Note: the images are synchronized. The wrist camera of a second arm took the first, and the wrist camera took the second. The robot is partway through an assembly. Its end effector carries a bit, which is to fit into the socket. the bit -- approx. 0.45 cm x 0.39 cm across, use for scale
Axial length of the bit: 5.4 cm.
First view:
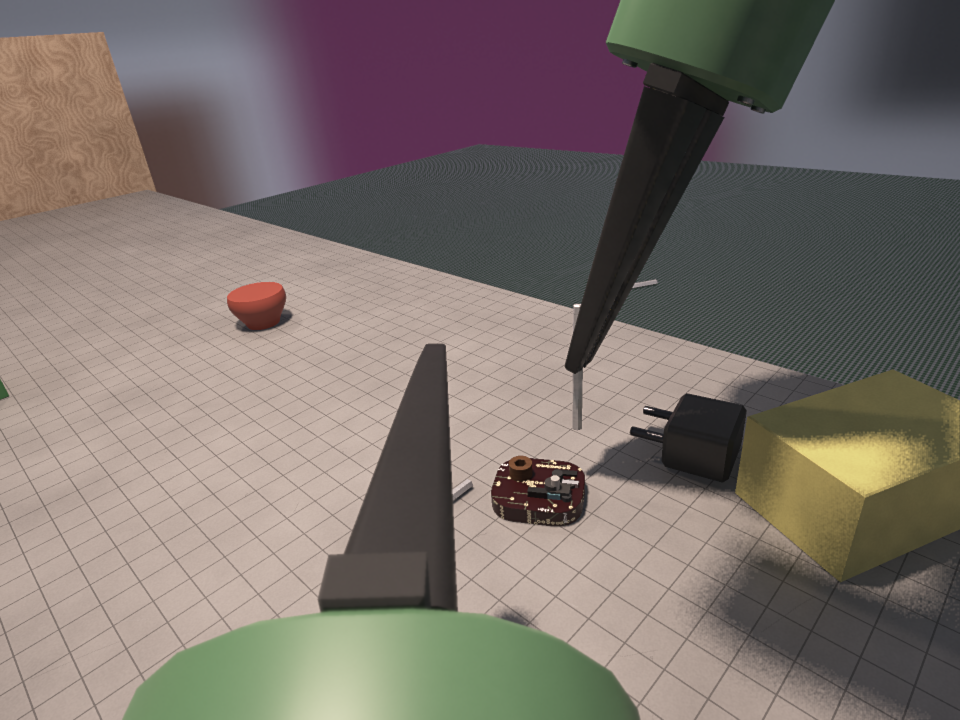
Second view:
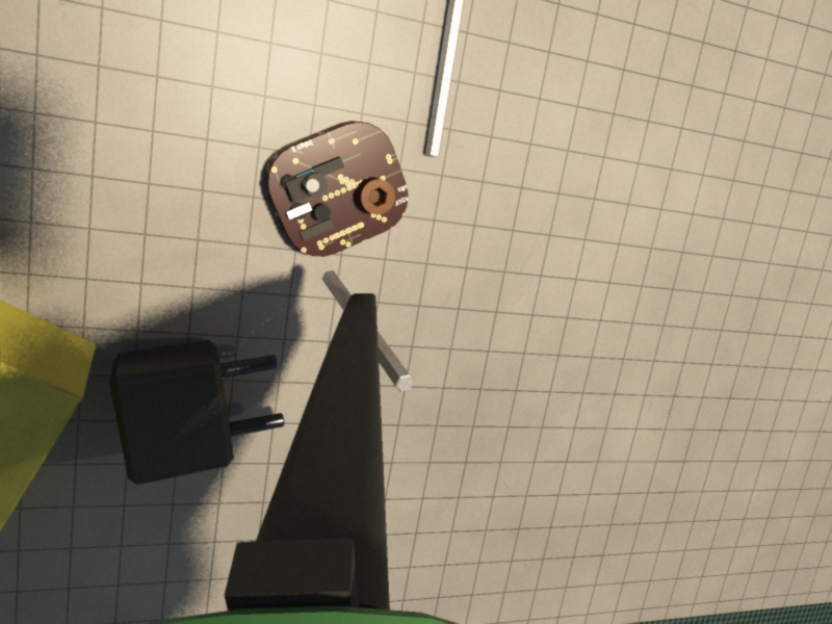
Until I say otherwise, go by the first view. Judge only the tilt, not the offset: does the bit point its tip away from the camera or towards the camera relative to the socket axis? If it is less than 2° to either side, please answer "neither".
towards
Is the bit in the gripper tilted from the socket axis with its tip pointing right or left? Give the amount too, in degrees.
left, 2°
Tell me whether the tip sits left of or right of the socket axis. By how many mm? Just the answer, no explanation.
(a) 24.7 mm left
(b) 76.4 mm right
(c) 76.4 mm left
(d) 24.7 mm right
d
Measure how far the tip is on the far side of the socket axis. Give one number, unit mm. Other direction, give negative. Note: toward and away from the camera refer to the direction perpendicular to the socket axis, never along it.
8.2
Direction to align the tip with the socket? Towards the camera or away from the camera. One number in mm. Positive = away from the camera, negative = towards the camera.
-8.2
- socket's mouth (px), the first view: (520, 462)
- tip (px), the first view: (576, 428)
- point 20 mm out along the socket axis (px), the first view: (518, 424)
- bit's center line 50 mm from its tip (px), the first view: (578, 314)
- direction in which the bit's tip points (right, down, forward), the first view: [0.03, 0.96, 0.29]
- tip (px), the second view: (329, 277)
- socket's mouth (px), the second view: (378, 197)
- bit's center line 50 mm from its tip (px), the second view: (398, 373)
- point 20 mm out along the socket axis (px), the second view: (399, 207)
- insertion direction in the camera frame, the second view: [-0.33, -0.28, 0.90]
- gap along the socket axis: 11.6 mm
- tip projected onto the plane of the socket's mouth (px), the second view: (320, 267)
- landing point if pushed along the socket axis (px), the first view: (576, 450)
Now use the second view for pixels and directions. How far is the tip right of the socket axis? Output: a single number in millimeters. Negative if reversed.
-17.5
